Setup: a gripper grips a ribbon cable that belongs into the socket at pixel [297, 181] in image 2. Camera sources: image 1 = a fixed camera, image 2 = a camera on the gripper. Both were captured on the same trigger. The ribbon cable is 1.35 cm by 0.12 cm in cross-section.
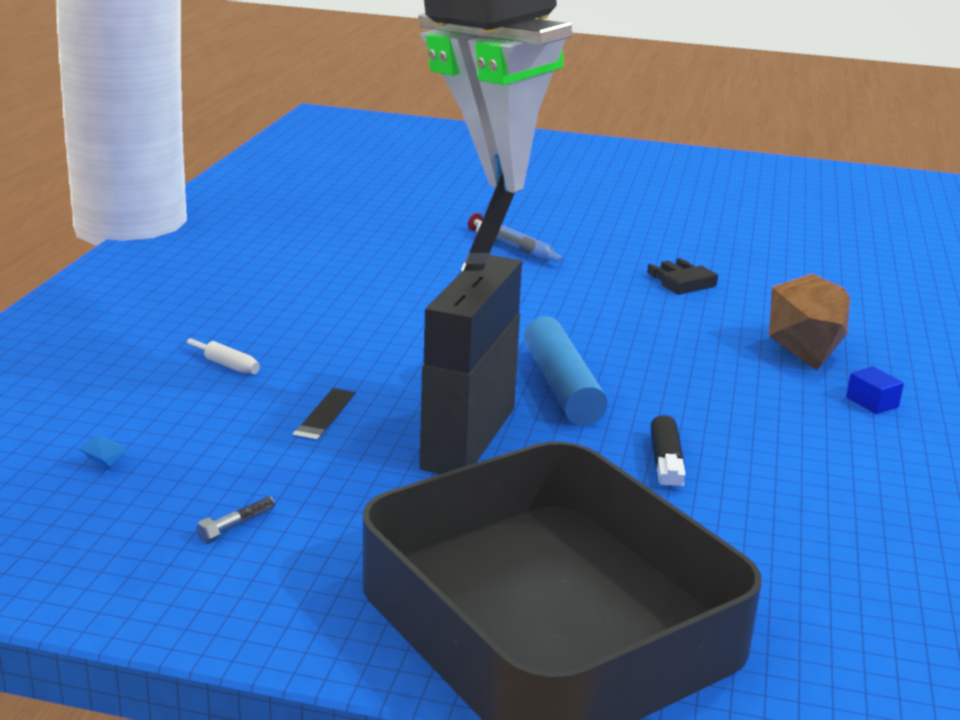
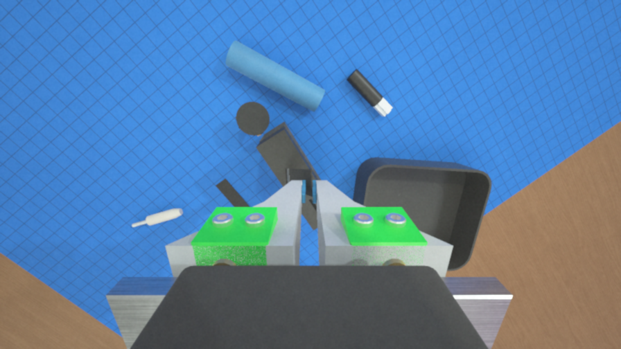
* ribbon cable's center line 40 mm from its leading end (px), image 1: (502, 198)
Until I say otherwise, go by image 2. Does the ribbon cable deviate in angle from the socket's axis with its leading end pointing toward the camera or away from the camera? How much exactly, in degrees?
away, 12.2°
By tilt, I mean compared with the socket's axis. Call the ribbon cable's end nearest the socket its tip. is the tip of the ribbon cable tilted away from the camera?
yes
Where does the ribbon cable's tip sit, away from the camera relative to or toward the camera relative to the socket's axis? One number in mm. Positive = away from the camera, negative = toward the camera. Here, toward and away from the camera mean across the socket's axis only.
-4
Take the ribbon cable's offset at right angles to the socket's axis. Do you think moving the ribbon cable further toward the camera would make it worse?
Yes
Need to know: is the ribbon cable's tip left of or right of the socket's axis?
left
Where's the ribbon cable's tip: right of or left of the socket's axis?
left
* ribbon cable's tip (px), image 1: (472, 270)
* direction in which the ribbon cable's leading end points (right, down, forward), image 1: [-0.36, 0.82, 0.44]
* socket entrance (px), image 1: (477, 281)
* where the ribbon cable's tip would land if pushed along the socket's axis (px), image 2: (286, 177)
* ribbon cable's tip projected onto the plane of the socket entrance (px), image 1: (472, 274)
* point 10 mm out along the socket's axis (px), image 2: (298, 185)
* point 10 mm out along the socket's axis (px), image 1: (478, 262)
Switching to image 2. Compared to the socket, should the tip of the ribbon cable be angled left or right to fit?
Right.
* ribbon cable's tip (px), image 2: (286, 178)
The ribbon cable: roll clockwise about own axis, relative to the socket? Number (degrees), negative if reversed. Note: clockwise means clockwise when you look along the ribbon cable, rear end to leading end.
+31.1
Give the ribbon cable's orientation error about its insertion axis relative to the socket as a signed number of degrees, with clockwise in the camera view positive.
31.1°
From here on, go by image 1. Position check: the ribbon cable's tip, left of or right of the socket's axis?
left
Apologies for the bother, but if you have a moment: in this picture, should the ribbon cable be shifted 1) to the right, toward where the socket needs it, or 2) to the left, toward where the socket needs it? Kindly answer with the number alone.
1
